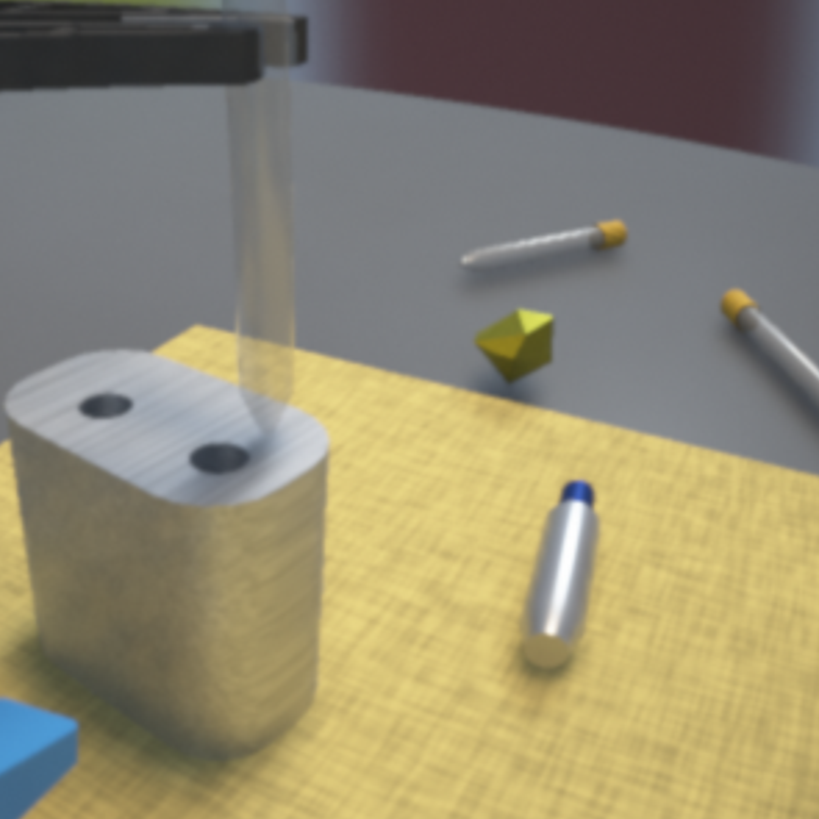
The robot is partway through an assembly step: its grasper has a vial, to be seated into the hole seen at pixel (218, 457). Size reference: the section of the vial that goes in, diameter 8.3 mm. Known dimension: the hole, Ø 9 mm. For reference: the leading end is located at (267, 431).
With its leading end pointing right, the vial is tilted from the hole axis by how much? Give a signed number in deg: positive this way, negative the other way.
0.7
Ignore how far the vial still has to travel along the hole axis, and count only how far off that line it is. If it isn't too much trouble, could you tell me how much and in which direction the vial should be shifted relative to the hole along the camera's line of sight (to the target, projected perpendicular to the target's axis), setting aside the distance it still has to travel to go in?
6 mm toward the camera
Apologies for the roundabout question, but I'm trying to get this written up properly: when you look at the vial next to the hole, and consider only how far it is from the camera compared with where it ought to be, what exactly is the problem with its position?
It's too far from the camera
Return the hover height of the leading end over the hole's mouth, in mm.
1 mm
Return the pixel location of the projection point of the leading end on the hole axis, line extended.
(218, 451)
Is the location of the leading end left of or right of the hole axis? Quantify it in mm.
Right, 7 mm
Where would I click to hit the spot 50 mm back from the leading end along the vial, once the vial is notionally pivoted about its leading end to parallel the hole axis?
(262, 100)
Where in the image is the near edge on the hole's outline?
(218, 474)
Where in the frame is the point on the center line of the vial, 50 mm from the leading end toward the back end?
(258, 102)
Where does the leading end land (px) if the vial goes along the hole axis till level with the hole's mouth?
(267, 438)
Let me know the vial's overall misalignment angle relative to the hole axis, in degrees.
1.4°
